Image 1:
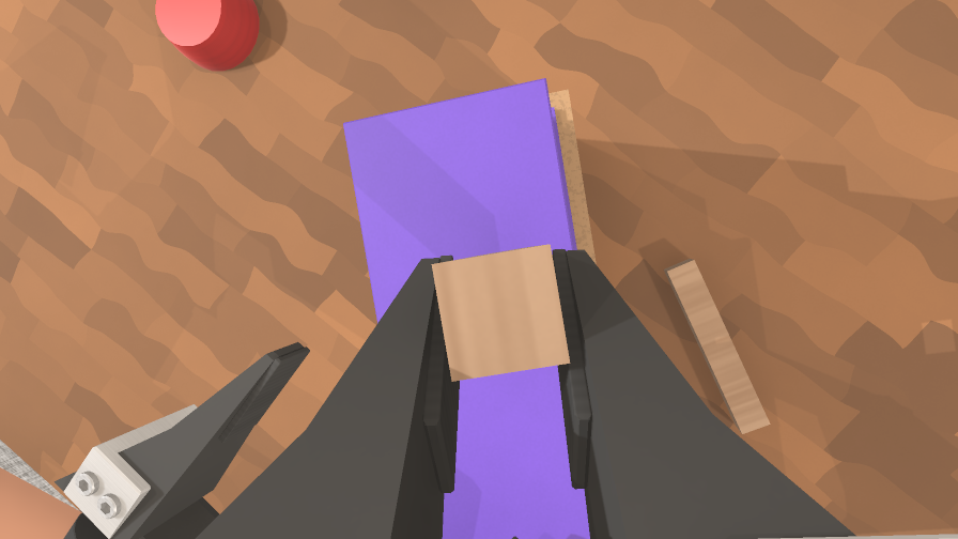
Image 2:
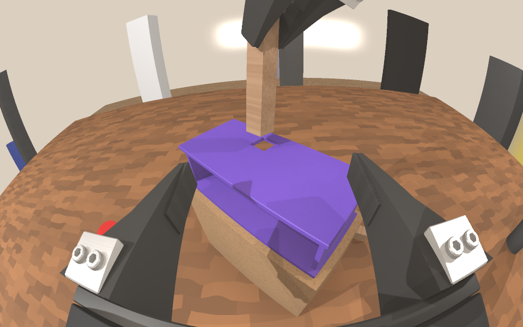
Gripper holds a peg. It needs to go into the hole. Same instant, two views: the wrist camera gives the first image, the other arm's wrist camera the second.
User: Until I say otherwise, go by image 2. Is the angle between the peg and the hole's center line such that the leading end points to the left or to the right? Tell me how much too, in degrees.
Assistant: Left, 5 degrees

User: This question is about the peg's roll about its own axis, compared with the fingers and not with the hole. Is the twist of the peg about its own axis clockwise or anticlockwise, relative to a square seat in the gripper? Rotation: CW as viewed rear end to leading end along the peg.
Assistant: Anticlockwise

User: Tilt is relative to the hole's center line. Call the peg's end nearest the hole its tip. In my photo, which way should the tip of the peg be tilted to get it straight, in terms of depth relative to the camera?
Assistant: Away from the camera

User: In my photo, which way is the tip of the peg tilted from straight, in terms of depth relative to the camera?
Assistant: Toward the camera
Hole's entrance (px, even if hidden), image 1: (518, 280)
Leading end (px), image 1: (508, 276)
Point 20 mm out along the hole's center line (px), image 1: (508, 287)
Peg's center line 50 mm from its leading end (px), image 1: (505, 292)
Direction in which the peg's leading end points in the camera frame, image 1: [0.06, -0.04, 1.00]
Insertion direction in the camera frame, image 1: [0.19, -0.06, 0.98]
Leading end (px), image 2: (259, 131)
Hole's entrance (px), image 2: (263, 143)
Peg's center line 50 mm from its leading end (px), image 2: (262, 52)
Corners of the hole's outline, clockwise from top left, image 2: (250, 144), (263, 136), (277, 142), (264, 150)
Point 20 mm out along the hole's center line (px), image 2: (262, 116)
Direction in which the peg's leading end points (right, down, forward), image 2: [-0.03, 0.86, 0.52]
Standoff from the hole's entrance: 9.1 mm
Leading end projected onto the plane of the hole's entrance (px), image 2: (260, 143)
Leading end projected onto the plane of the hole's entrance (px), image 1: (513, 274)
